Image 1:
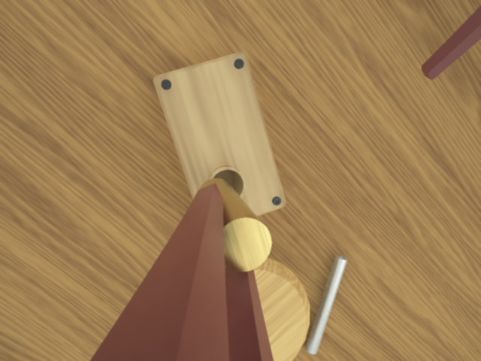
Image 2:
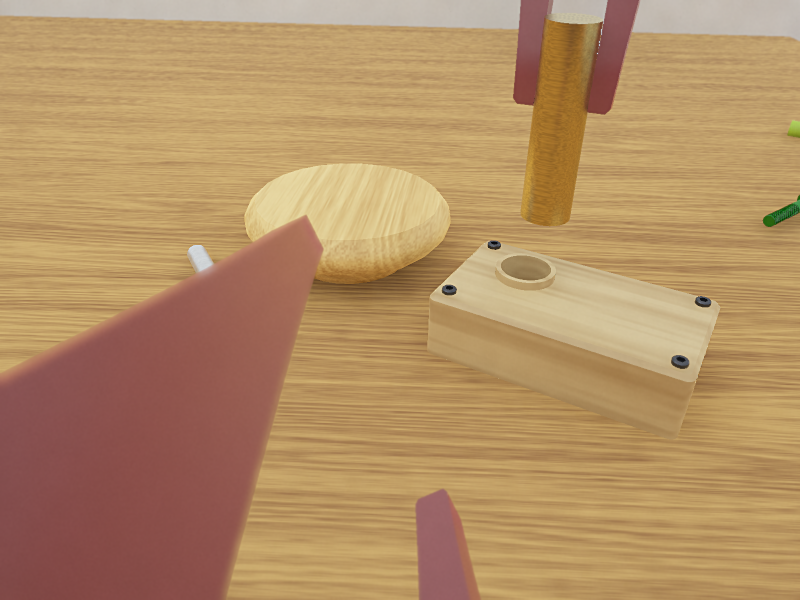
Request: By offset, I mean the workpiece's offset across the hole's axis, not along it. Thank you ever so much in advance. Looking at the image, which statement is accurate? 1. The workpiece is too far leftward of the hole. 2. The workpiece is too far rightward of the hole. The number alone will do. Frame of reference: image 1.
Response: 1
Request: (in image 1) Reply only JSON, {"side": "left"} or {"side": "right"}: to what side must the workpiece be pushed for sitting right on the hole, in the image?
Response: {"side": "right"}
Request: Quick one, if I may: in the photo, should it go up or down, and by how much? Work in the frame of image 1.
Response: Up, 0.7 mm
